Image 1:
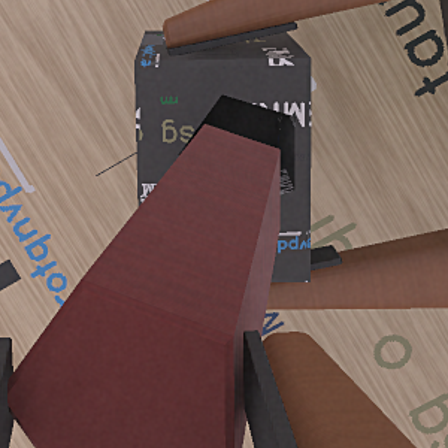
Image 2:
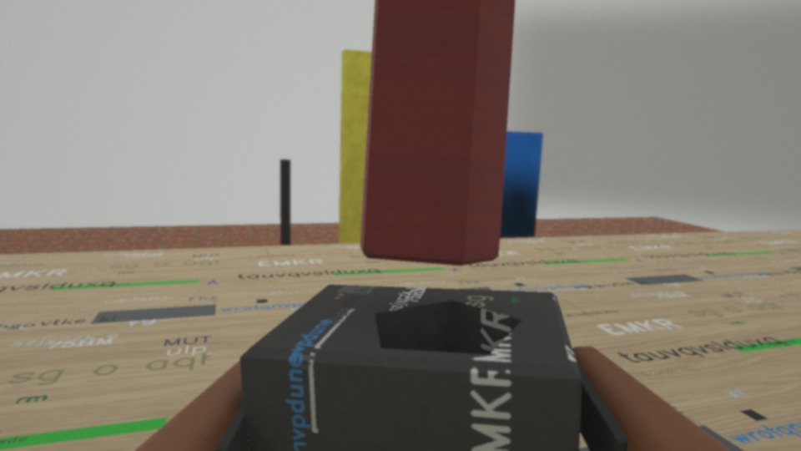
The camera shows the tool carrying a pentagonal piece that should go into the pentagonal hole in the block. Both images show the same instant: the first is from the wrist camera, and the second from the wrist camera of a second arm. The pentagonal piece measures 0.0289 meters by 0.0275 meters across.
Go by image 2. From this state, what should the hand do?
Tilt the pentagonal piece's tail end 4° to the left and 8° nearer to the camera, pivoting on its tip. Move the pentagonal piece 3.7 mm to the right and 5.1 mm nearer to the camera. Then slide it straight in.
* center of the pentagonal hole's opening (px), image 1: (242, 154)
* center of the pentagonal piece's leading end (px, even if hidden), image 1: (226, 185)
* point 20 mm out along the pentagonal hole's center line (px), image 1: (248, 176)
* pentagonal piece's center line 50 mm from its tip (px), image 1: (197, 248)
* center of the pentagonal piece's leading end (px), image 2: (423, 257)
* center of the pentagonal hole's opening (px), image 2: (443, 325)
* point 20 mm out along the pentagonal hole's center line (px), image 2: (442, 221)
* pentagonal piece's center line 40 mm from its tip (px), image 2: (436, 53)
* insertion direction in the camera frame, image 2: [0.02, 0.99, 0.15]
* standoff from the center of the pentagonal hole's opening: 12.1 mm
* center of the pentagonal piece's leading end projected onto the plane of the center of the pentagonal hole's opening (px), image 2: (424, 316)
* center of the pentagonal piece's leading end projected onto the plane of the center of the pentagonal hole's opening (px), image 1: (223, 171)

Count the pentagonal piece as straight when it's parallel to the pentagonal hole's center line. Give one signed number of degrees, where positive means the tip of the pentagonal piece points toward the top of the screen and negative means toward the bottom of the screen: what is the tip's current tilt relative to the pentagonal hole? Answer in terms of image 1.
-3

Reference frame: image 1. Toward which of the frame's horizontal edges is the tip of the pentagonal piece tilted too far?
Toward the bottom edge

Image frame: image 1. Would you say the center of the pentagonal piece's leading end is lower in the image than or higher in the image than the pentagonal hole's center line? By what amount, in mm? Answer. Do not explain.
lower, 4.5 mm

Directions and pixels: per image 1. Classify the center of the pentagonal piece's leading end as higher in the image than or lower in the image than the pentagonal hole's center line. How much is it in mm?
lower, 4.5 mm
